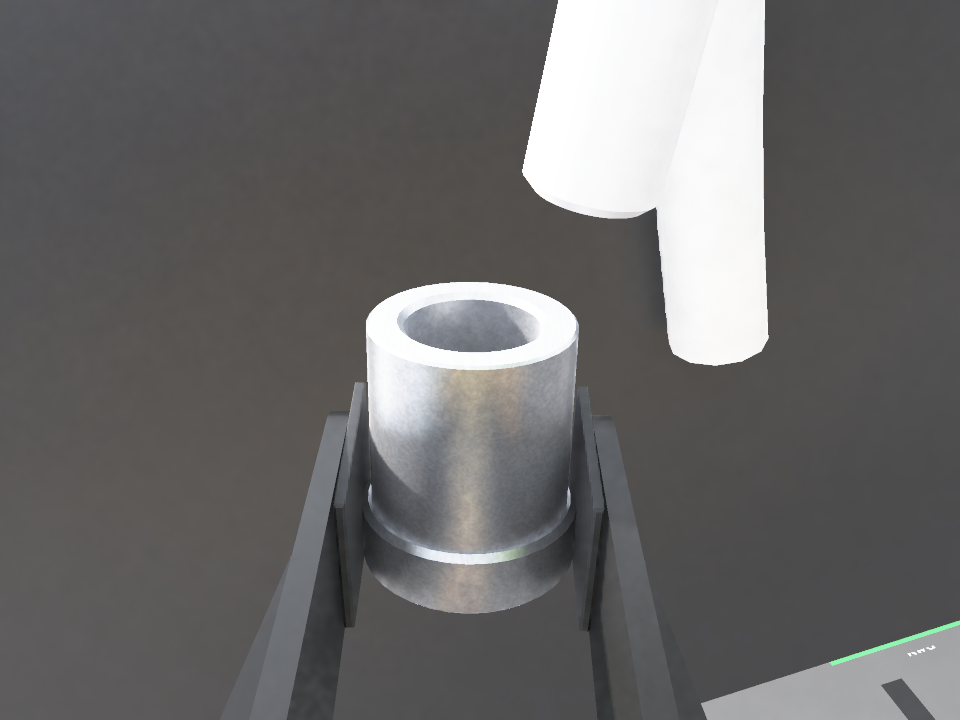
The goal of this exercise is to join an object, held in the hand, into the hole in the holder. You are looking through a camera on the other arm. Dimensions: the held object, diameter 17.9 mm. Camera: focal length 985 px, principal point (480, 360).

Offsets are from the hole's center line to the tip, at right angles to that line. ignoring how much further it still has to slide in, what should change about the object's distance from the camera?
make it farther

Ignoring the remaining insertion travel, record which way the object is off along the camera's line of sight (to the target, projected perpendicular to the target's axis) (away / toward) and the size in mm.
Toward, 2.0 mm

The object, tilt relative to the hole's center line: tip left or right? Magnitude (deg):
Left, 10 deg

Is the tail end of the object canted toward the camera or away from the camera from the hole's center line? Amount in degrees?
Toward, 3 deg
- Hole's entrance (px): (472, 319)
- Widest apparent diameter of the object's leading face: 116 px
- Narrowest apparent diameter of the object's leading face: 38 px
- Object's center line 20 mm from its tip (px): (628, 36)
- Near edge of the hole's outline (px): (467, 349)
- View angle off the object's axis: 71 deg
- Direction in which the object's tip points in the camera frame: [-0.18, 0.85, 0.49]
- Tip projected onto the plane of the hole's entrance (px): (579, 330)
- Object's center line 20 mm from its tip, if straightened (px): (600, 31)
